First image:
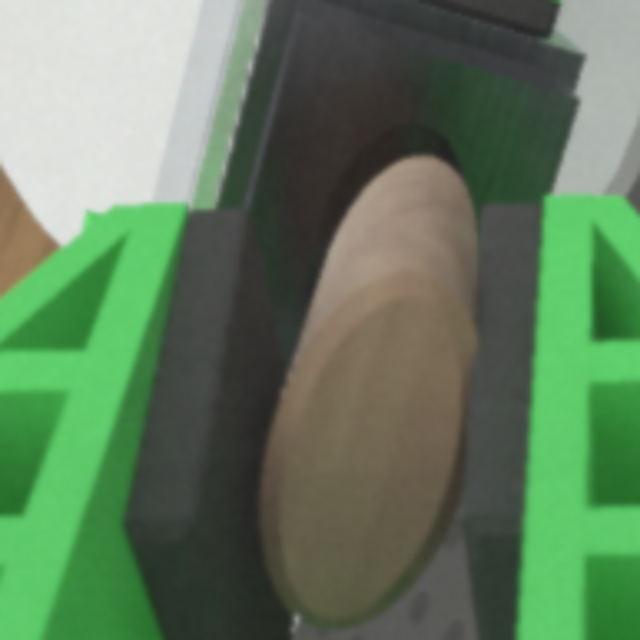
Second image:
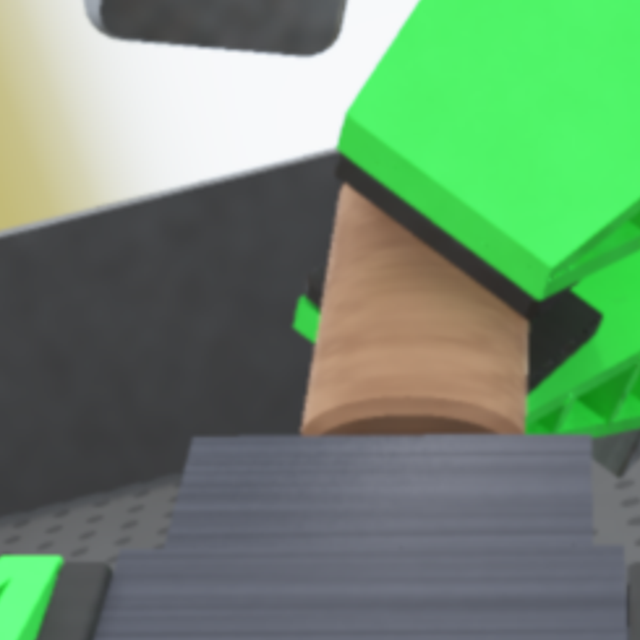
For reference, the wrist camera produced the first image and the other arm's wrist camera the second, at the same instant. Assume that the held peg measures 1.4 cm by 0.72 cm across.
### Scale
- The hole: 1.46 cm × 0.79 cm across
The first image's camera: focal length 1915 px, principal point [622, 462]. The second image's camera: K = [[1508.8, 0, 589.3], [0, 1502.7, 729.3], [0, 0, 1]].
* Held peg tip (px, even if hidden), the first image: [395, 292]
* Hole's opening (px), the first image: [386, 257]
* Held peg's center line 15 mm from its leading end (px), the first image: [383, 372]
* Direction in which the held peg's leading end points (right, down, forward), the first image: [-0.08, -0.30, 0.95]
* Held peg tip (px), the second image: [412, 449]
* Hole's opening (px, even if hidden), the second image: [404, 539]
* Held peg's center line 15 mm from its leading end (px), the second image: [426, 298]
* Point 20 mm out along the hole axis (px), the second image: [425, 342]
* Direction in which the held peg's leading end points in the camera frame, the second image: [0.00, 0.80, -0.60]
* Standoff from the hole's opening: 8.5 mm
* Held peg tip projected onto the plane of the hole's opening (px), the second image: [402, 539]
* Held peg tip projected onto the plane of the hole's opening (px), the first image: [386, 254]
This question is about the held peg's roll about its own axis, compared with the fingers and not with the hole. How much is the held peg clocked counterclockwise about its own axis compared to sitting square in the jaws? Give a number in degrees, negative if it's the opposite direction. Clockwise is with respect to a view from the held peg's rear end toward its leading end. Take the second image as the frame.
-19
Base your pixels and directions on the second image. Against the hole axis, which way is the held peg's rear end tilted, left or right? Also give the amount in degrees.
0°
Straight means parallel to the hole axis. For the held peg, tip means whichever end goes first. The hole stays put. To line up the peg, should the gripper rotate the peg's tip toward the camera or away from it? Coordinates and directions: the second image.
Rotate the tip 5° toward the camera.
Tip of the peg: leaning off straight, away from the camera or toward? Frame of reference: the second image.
Away
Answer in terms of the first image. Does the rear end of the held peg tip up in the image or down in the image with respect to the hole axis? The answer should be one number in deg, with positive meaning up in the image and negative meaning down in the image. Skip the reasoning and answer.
1
